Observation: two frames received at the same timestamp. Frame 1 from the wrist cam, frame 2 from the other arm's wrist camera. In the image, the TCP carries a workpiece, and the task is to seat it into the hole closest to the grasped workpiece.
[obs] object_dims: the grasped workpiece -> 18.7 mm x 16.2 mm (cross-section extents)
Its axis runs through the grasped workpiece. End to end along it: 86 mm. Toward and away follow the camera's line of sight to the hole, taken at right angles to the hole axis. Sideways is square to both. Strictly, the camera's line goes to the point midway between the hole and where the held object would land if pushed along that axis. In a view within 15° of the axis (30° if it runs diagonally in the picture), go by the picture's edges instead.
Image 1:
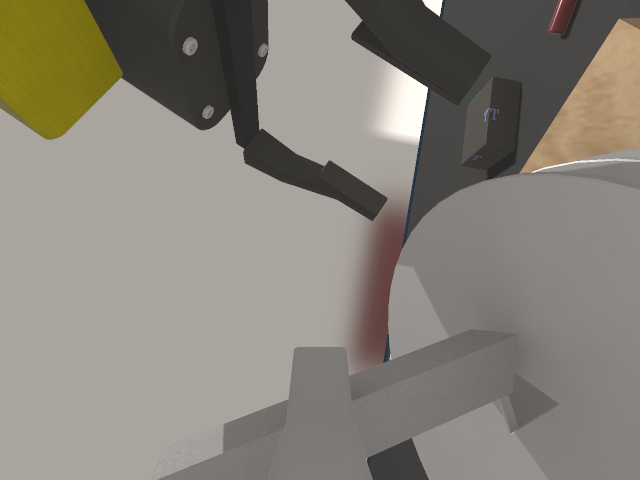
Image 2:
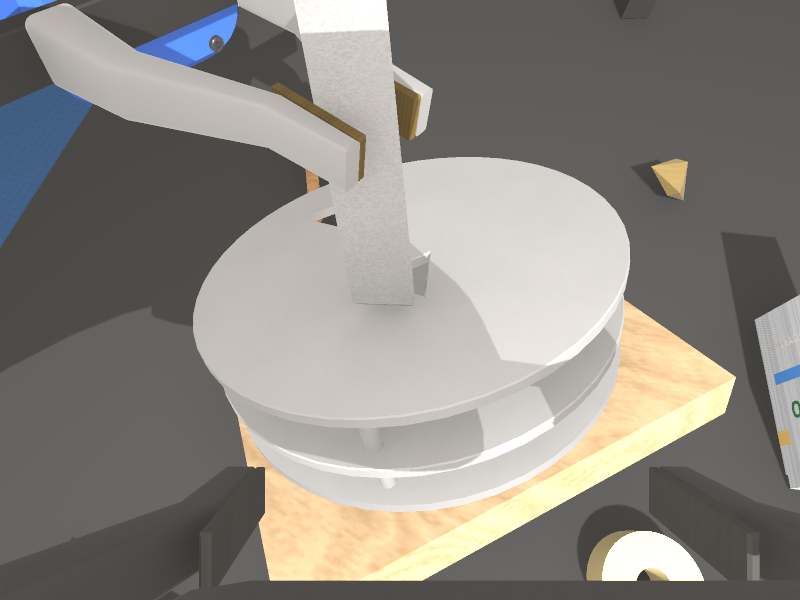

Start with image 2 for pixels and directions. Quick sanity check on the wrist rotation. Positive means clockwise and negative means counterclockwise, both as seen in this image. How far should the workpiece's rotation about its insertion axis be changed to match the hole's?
27.6°
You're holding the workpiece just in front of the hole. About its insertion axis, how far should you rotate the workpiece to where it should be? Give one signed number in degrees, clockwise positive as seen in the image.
+27.6°
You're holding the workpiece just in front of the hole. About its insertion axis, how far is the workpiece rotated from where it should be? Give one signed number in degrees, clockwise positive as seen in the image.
-27.6°
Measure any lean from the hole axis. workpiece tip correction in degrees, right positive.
5.8
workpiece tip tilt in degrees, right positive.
-5.8
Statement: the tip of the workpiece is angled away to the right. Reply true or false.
false
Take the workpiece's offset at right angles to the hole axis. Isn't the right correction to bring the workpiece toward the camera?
No
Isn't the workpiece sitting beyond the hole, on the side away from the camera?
No
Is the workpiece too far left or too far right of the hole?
left
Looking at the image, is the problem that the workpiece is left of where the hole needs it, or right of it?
It's left of it.
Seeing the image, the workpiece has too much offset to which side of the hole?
The left
